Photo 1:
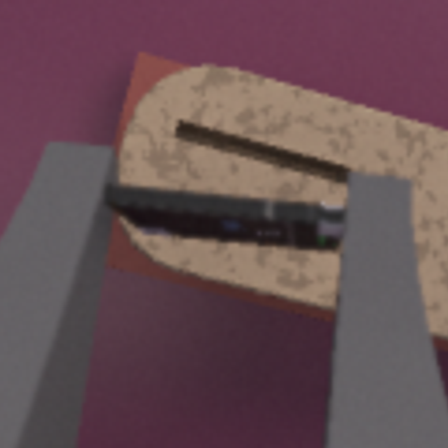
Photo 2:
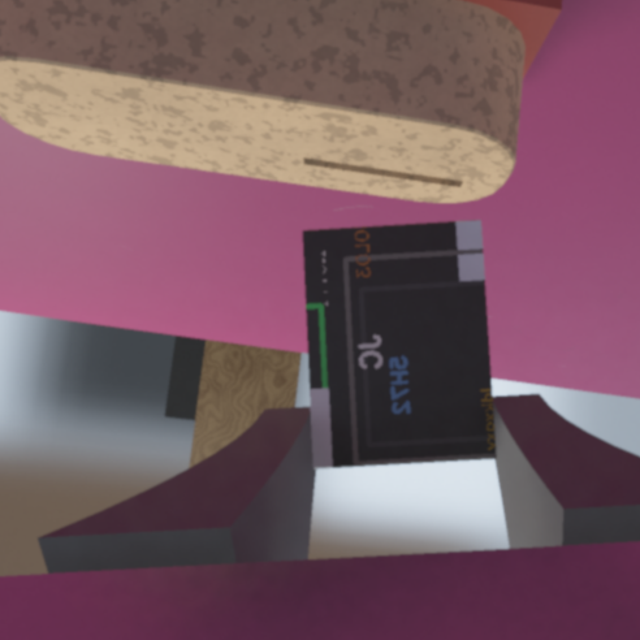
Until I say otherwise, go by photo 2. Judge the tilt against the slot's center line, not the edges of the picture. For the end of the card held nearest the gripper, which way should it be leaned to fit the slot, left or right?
left
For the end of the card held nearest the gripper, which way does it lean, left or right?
right
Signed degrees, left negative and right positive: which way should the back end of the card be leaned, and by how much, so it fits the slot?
-9°
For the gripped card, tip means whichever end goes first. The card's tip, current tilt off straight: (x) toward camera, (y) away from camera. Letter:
x
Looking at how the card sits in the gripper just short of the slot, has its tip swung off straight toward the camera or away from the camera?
Its tip has swung 2° toward the camera.
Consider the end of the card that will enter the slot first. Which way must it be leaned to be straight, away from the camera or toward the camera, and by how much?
Away from the camera, 2°
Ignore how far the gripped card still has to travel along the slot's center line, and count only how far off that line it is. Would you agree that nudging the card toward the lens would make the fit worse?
Yes
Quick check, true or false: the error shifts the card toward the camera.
True
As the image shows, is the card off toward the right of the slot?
Yes
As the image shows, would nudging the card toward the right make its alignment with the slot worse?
Yes
